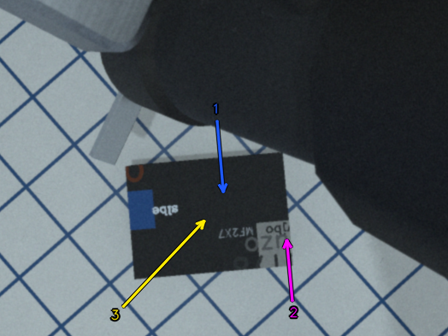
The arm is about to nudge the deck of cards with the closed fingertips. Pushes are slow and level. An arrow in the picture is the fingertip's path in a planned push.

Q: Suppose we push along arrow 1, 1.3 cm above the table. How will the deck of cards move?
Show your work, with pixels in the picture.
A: The push goes from [217, 121] to [223, 191].
In the picture, it goes mostly down.
The center of mass is at [209, 213].
The push's line passes right of the center of mass.
Pushing down, right of the center of mass, turns it clockwise.
Answer: It slides, and turns clockwise by about 20° (seen from above).
